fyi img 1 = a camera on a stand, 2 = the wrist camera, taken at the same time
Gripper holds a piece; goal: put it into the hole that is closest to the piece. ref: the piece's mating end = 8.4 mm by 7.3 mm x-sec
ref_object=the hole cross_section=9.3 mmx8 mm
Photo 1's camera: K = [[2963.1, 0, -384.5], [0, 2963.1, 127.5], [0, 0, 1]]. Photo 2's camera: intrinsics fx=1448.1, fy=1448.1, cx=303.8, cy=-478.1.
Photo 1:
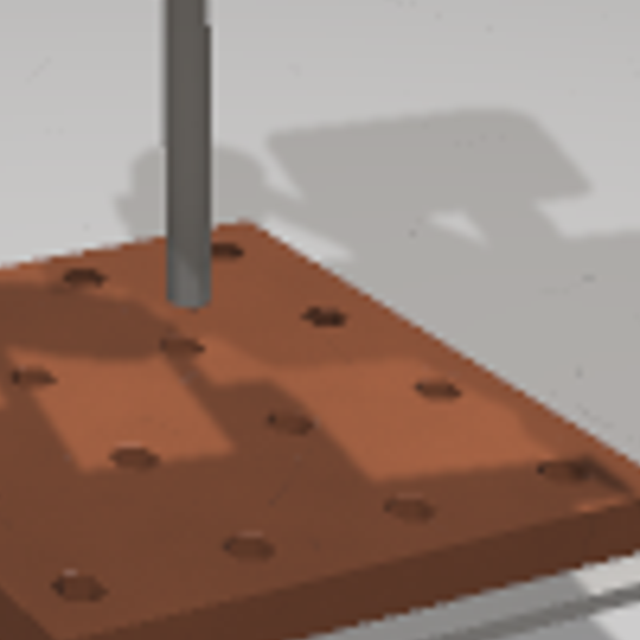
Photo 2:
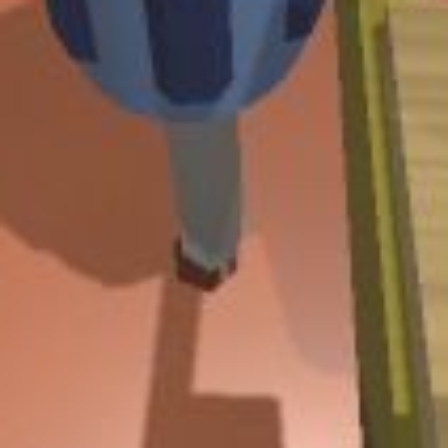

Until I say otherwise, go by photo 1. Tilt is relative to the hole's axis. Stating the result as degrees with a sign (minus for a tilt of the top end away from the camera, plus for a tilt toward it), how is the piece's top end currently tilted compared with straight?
-3°
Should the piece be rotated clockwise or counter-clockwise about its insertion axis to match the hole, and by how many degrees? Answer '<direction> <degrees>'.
counter-clockwise 11
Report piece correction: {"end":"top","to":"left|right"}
{"end":"top","to":"right"}
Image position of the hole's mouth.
(181, 346)
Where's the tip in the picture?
(189, 302)
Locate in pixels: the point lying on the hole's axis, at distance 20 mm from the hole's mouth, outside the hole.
(190, 250)
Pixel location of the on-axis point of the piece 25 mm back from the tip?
(188, 177)
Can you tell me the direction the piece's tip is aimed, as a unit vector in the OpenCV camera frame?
[0.07, 0.95, 0.31]
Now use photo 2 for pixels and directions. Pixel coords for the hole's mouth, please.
(205, 254)
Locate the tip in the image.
(212, 238)
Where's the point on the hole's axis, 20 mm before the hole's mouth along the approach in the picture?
(208, 214)
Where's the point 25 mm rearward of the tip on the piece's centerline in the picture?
(205, 163)
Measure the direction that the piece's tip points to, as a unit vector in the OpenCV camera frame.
[-0.01, 0.71, 0.71]
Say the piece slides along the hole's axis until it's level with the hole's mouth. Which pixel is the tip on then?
(210, 256)
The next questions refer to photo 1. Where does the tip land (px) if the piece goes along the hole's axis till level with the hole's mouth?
(185, 346)
